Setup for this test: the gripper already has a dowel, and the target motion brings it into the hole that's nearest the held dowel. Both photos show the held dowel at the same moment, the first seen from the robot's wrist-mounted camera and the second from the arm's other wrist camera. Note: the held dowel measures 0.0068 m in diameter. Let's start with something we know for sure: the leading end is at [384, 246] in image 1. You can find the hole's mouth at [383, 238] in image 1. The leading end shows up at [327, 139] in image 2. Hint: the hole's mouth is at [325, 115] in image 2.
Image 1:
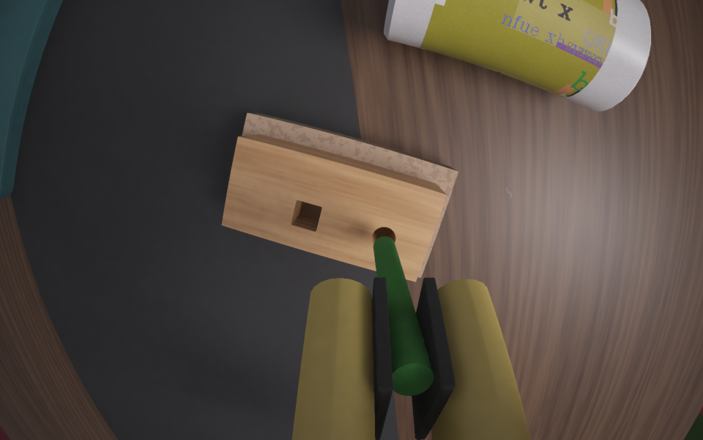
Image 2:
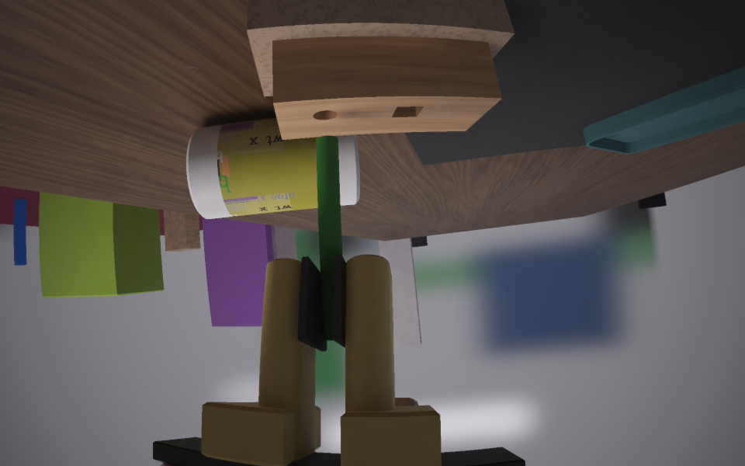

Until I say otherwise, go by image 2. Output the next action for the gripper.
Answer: Tilt the dowel's back end 3° right, pivoting on its leading end. Then slide it straight in.
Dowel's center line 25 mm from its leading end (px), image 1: [391, 282]
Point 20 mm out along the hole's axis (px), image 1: [384, 261]
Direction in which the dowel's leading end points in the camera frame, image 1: [0.02, -0.27, 0.96]
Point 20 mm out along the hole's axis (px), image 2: [330, 176]
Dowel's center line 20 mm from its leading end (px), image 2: [329, 202]
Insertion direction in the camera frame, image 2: [-0.11, -0.99, 0.08]
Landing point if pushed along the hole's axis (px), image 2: [325, 115]
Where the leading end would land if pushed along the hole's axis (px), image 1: [383, 238]
